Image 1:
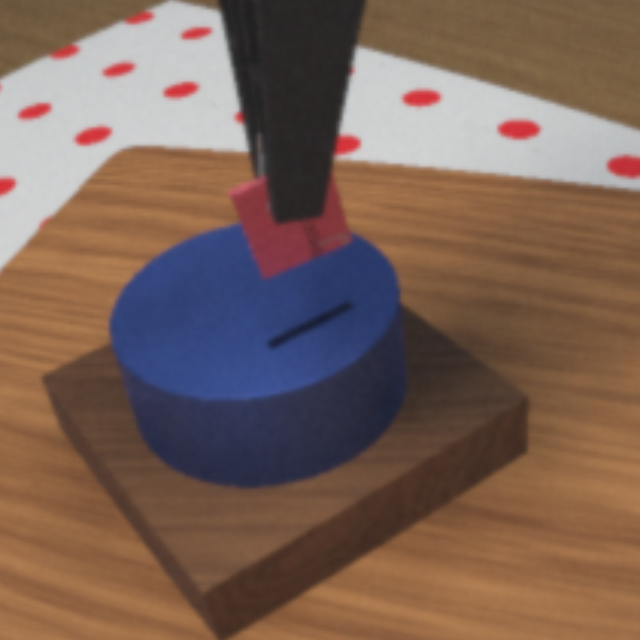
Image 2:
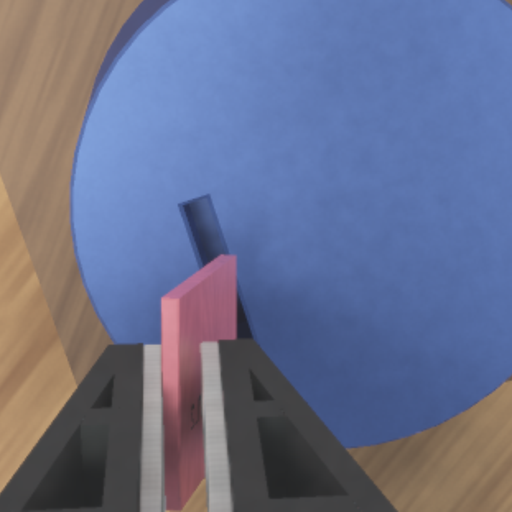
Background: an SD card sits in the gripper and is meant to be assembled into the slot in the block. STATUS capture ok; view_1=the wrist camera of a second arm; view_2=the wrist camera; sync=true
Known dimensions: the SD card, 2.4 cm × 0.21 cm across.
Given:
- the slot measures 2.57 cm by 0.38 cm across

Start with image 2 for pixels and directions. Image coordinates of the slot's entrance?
(220, 279)
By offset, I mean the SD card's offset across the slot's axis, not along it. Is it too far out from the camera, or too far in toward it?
Too far out from the camera, 1.8 mm.
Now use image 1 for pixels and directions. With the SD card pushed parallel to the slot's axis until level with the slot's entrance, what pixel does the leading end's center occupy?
(316, 320)
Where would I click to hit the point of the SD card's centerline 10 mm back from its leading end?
(298, 233)
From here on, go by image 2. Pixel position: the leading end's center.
(229, 341)
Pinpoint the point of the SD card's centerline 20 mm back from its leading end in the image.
(195, 378)
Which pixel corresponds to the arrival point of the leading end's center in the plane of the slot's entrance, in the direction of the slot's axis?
(223, 290)
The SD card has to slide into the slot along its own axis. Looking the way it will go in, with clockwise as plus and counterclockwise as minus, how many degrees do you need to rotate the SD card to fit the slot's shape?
-16.3°
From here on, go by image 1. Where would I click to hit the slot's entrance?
(310, 322)
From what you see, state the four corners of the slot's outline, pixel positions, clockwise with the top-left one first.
(265, 340), (345, 299), (354, 305), (272, 347)
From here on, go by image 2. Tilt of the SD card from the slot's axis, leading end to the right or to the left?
right
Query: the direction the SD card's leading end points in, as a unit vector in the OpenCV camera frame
[0.20, 0.01, 0.98]
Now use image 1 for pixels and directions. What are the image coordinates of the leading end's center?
(307, 258)
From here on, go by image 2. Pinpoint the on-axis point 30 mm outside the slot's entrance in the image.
(230, 360)
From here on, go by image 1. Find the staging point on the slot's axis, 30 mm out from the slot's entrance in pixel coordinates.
(295, 226)
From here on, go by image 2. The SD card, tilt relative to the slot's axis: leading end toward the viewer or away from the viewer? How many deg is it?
11.8 degrees away
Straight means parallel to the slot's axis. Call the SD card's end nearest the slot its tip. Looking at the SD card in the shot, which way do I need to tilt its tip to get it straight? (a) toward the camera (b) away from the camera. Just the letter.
a
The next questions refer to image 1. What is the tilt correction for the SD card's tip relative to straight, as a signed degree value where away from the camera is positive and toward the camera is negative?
-16.5°
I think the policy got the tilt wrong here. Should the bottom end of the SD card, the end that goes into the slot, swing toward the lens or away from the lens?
toward
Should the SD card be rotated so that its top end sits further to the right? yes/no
yes
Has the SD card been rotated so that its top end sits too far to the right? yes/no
no
